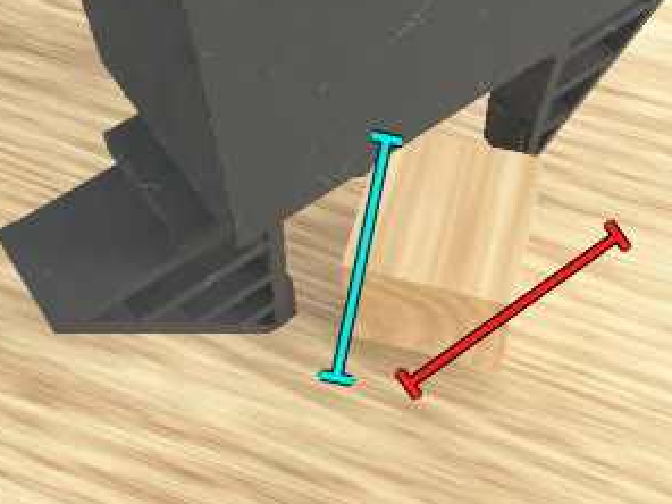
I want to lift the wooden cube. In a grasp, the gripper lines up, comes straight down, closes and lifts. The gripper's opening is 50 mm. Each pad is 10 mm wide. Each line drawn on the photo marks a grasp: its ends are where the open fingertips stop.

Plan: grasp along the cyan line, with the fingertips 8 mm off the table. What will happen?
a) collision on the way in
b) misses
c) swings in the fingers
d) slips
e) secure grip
e
